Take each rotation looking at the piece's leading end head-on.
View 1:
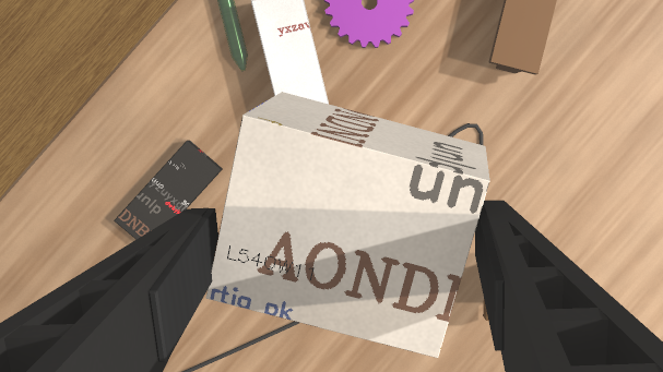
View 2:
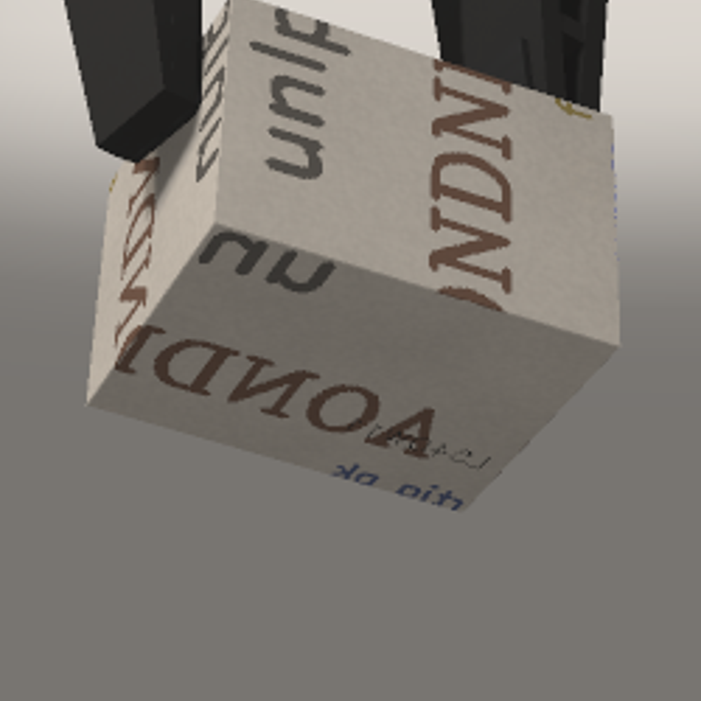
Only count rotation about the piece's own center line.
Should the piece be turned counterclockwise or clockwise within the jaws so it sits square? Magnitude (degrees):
Clockwise, 16°
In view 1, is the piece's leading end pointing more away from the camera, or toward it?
Away
